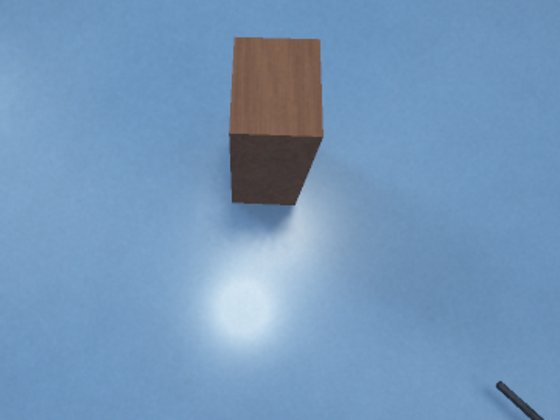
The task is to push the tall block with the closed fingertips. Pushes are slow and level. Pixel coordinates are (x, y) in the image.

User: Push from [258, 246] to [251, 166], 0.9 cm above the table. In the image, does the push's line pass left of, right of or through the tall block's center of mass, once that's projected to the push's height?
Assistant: Left of it

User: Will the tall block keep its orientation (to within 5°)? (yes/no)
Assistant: no
